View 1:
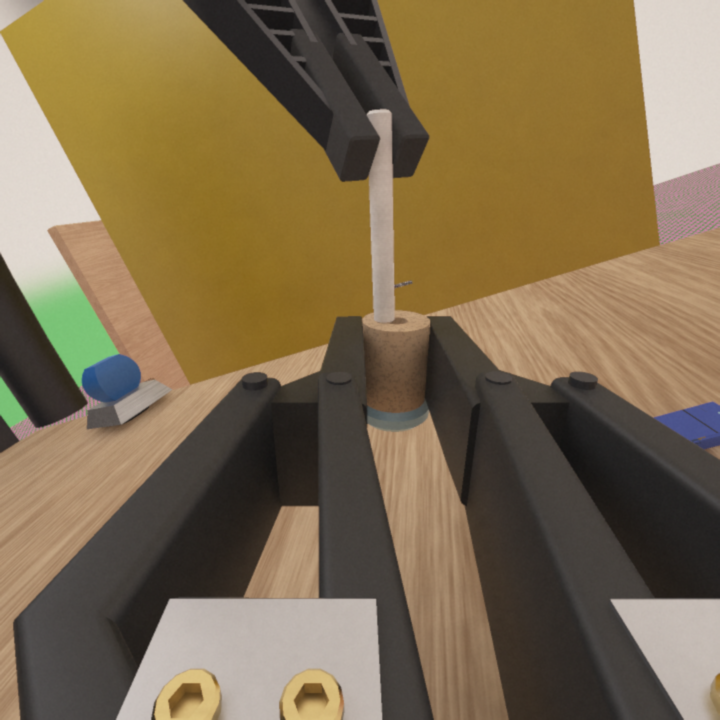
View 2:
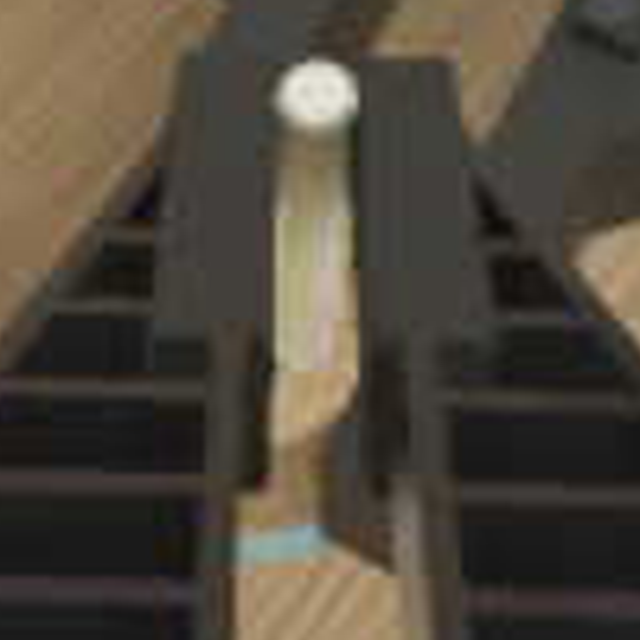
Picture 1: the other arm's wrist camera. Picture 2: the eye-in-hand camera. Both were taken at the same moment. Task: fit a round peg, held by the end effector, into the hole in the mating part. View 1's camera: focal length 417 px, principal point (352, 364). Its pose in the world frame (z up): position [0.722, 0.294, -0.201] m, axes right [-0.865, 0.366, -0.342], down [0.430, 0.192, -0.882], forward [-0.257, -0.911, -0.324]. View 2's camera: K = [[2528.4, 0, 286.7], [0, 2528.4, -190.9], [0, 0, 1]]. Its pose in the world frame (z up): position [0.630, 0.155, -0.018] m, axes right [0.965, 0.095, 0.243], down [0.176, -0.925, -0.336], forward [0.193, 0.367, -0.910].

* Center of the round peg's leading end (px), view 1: (384, 321)
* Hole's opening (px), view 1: (395, 320)
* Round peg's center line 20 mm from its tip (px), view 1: (382, 244)
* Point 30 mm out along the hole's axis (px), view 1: (400, 202)
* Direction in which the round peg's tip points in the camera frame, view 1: [0.06, 0.91, 0.42]
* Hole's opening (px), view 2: (257, 341)
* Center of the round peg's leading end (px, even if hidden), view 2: (299, 342)
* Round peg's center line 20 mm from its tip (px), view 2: (305, 253)
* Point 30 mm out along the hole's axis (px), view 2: (244, 194)
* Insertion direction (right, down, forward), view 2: [0.02, 0.55, 0.84]
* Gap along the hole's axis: 0.3 mm
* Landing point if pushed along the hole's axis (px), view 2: (299, 343)
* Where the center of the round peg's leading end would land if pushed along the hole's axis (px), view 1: (384, 322)
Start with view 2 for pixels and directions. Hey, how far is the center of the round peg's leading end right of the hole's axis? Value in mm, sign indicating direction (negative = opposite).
3.6
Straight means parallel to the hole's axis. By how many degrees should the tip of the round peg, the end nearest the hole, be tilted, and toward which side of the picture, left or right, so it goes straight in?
3° to the right
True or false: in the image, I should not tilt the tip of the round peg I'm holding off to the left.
True
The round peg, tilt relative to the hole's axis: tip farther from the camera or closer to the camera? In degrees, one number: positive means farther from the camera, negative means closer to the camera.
1
